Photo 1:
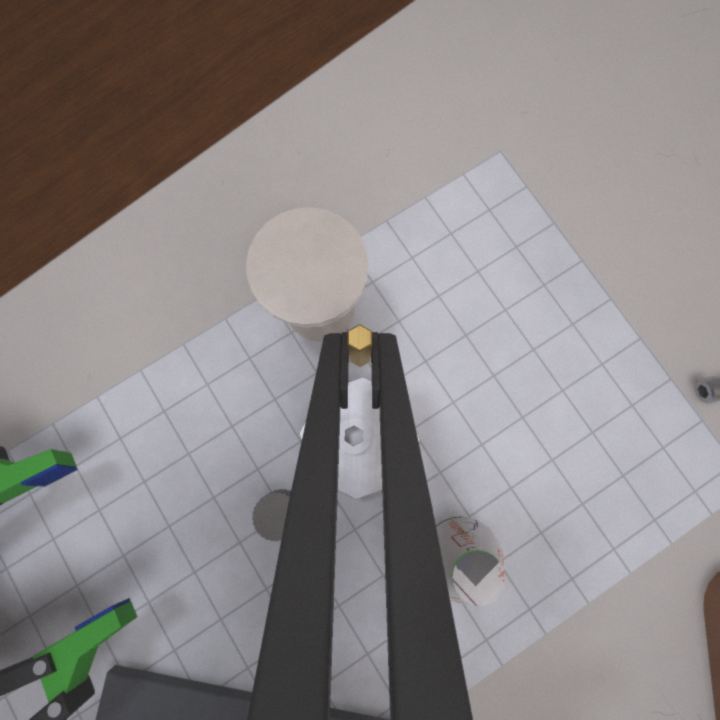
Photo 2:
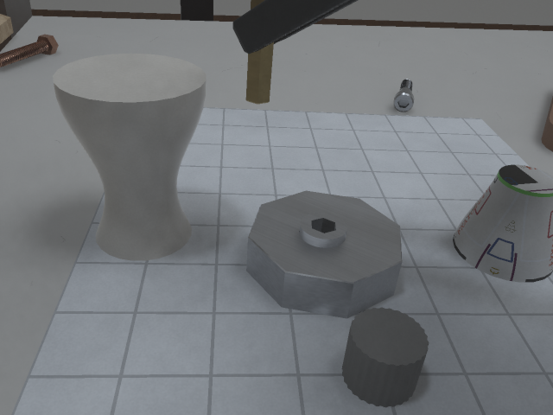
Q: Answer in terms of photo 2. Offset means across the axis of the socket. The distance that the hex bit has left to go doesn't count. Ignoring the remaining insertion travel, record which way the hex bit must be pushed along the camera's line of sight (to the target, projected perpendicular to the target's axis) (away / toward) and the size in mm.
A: Toward, 16 mm
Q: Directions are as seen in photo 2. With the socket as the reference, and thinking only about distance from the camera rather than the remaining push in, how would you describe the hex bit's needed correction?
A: Closer to the camera
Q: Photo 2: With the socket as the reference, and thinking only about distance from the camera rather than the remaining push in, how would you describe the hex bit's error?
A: Further from the camera than the target
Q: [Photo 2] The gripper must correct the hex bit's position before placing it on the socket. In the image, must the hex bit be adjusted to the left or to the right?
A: To the right
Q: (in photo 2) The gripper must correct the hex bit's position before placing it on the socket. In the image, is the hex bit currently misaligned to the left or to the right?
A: To the left
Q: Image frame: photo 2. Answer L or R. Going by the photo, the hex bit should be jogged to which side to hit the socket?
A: R
